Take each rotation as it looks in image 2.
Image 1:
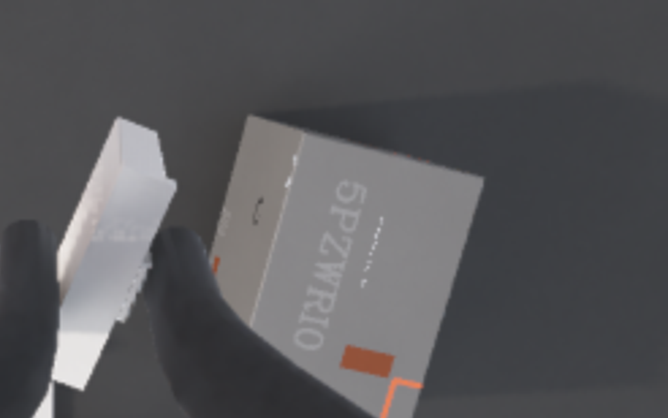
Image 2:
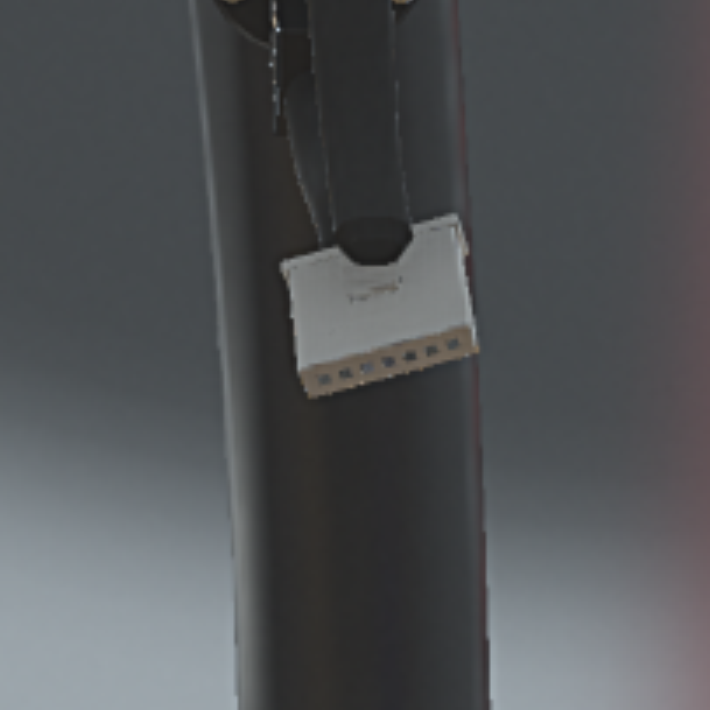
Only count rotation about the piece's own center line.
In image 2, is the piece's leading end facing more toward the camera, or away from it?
toward

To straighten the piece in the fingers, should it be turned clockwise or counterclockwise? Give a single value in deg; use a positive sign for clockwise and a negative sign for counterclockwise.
19
